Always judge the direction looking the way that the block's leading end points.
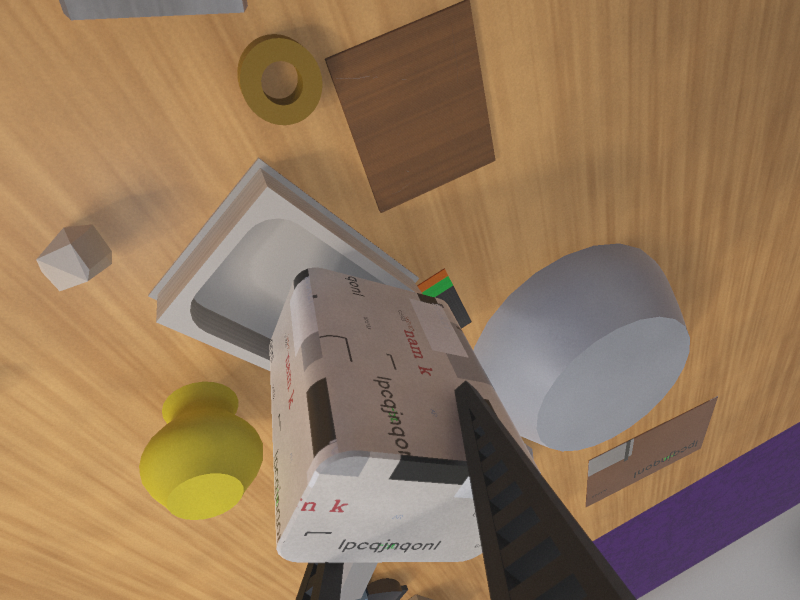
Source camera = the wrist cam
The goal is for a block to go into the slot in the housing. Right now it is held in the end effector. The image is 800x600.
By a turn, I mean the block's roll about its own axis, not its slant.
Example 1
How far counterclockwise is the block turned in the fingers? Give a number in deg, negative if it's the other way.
21.1

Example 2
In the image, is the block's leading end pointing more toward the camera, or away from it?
away
